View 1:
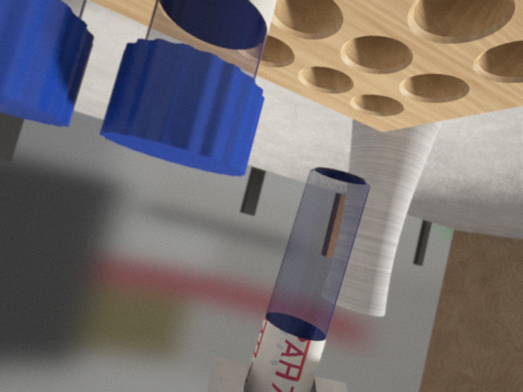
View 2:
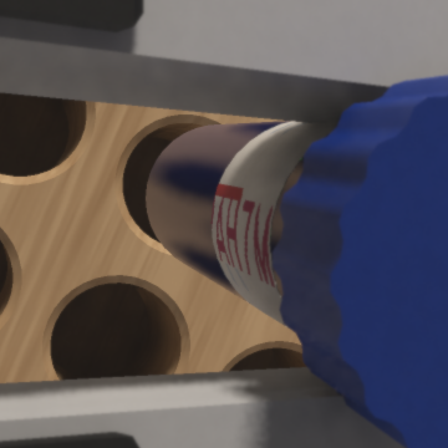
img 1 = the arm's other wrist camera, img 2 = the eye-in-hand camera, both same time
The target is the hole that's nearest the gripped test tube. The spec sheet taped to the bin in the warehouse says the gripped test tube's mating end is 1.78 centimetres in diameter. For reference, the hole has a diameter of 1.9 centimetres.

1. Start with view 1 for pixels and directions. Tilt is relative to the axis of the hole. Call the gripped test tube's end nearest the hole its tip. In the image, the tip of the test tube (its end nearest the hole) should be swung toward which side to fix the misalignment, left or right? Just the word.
left
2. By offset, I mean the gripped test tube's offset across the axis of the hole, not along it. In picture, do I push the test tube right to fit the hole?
Yes
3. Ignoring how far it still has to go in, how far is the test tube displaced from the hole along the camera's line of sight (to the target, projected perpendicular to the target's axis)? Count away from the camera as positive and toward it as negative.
-3 mm
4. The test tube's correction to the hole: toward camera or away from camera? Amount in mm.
Away from camera, 3 mm.
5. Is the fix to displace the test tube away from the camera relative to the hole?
Yes
